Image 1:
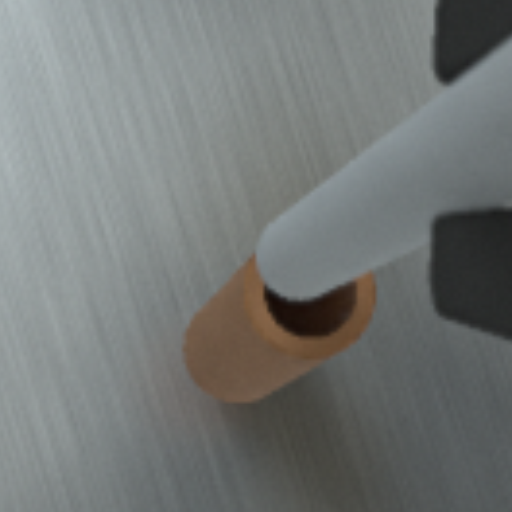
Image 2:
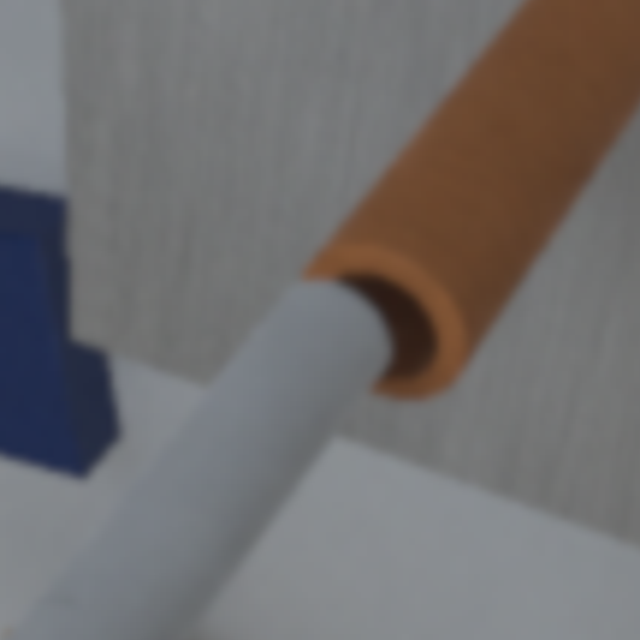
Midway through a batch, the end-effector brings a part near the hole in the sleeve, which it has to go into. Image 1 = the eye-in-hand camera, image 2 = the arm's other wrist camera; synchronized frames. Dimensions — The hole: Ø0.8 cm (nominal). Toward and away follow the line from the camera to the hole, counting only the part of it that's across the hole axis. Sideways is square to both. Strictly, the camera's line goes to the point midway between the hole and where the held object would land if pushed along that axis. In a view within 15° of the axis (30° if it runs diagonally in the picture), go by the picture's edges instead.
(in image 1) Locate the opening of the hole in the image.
(310, 291)
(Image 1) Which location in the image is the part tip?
(299, 256)
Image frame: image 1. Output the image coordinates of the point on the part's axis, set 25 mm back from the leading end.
(352, 223)
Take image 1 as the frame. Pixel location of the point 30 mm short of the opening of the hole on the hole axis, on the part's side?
(377, 239)
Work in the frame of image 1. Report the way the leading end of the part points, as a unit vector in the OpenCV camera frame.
[0.00, 0.04, 1.00]
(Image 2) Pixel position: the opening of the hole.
(378, 326)
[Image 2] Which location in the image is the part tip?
(334, 330)
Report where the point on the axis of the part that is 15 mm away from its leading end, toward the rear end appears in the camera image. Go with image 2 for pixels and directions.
(223, 475)
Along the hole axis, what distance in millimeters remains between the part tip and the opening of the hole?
5.3 mm
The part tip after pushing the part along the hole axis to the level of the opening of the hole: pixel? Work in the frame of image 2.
(368, 286)
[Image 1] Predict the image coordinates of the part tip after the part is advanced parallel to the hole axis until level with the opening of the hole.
(289, 264)
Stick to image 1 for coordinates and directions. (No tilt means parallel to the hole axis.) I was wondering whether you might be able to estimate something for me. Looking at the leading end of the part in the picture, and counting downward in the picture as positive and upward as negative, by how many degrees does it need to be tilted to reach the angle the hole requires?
+3°
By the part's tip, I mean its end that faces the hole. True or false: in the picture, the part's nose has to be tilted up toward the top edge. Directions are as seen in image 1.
False
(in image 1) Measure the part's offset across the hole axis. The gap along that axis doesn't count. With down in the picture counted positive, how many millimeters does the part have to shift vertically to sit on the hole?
2.3 mm
